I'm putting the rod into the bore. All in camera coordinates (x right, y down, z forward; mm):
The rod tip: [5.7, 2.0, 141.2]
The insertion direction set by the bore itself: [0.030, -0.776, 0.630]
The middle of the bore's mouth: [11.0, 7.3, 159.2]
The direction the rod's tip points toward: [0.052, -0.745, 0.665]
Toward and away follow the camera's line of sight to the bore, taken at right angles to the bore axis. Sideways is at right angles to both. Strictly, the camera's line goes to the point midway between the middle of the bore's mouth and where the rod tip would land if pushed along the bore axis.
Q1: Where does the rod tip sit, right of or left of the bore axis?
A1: Left
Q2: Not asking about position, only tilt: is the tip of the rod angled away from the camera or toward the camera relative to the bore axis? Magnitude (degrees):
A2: 3 degrees away
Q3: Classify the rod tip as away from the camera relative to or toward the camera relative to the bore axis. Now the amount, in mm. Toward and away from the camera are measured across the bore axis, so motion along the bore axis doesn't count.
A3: 18 mm toward
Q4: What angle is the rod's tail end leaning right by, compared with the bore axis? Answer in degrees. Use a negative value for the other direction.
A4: -1
